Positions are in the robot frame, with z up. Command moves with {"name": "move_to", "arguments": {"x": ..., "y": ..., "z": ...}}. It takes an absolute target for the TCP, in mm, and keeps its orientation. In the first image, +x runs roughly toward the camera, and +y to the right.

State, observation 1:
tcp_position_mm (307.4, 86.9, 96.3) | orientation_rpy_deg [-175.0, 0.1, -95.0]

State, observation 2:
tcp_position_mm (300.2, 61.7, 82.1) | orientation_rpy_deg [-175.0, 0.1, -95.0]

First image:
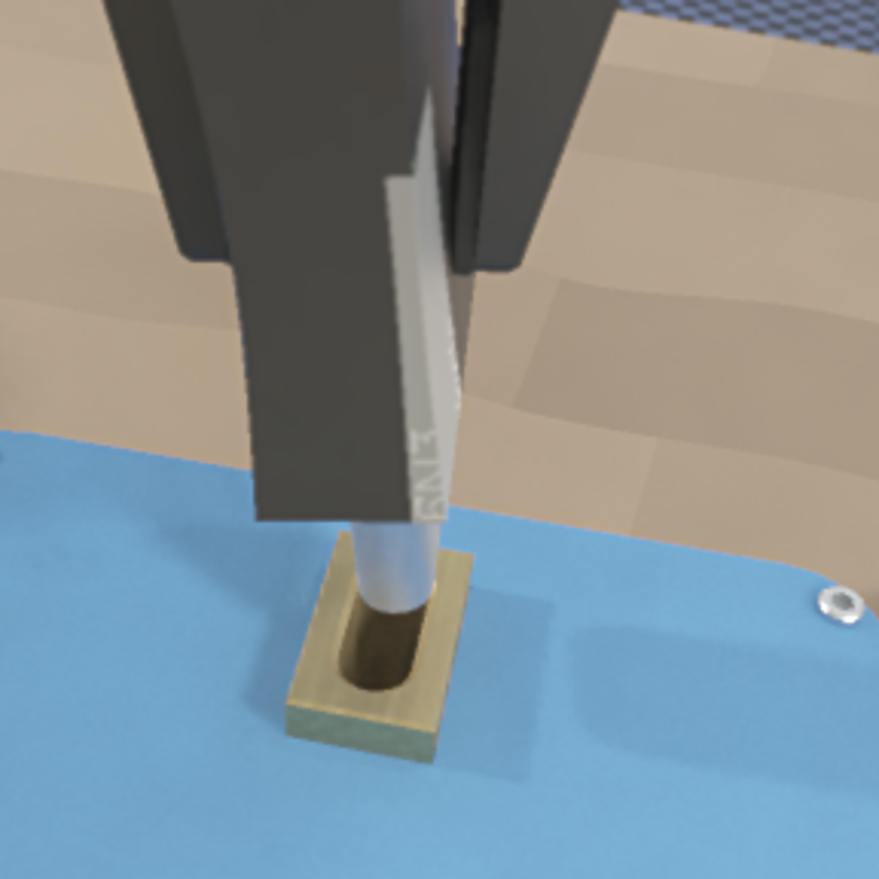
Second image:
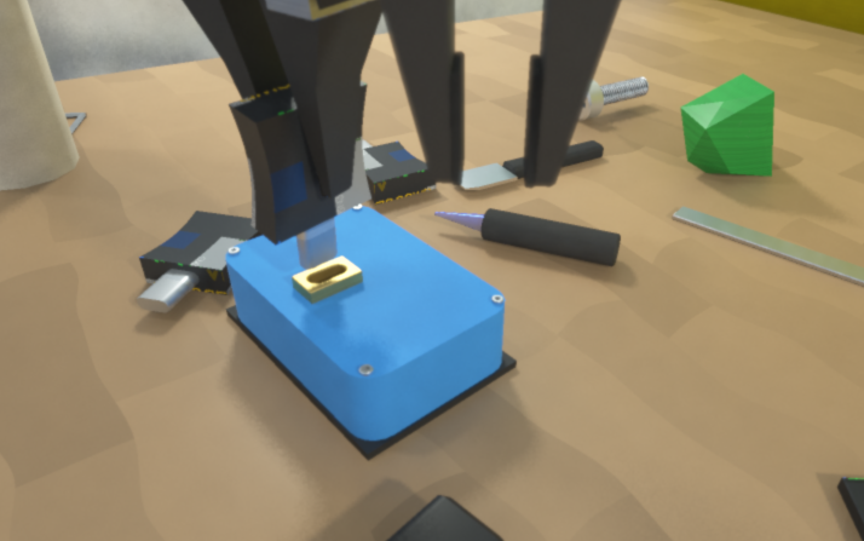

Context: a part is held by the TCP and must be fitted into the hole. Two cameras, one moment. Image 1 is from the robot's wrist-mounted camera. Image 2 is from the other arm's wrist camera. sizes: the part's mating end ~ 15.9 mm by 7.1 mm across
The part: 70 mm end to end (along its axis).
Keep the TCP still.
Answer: {"name": "move_to", "arguments": {"x": 300.2, "y": 61.7, "z": 82.1}}
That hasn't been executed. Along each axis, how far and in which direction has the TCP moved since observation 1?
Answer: (-7.2, -25.2, -14.2)
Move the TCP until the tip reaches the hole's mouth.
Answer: {"name": "move_to", "arguments": {"x": 302.1, "y": 60.2, "z": 74.8}}
